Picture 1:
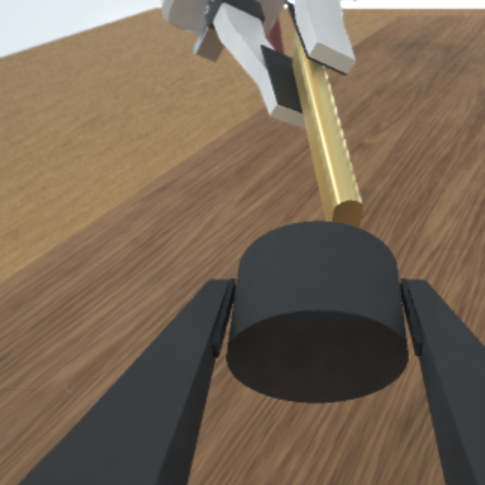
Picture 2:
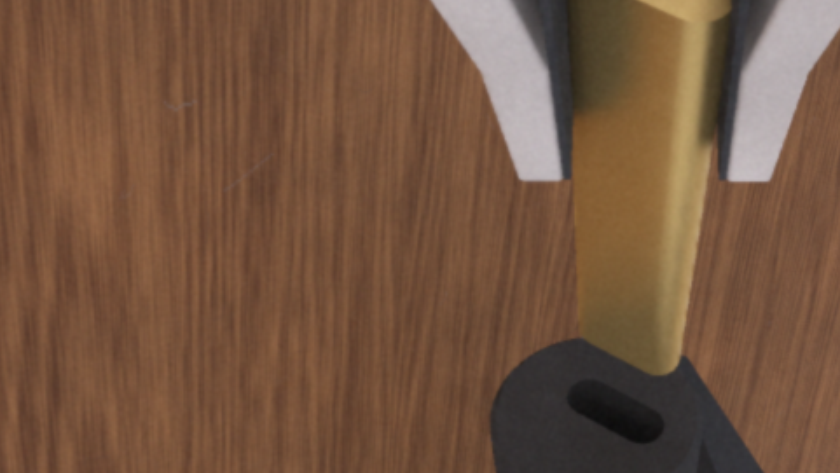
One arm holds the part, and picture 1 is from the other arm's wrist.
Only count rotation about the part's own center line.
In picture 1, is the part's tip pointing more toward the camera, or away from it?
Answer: Toward
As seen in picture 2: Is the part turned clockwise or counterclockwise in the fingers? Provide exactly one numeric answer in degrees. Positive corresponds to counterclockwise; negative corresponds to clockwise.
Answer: -30
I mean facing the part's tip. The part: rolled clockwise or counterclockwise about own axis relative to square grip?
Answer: Counterclockwise
